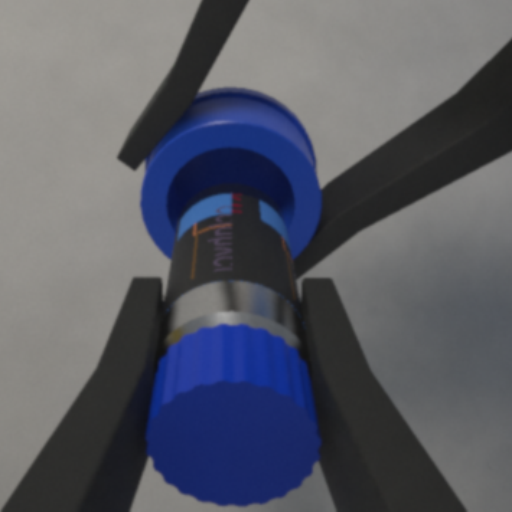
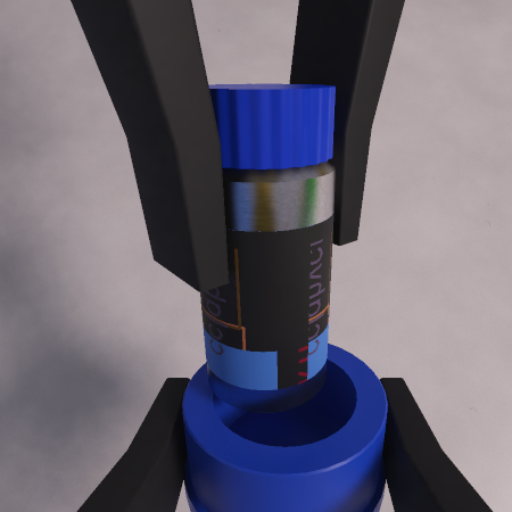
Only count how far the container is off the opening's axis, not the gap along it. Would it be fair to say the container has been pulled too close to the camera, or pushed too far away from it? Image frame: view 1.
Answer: pushed
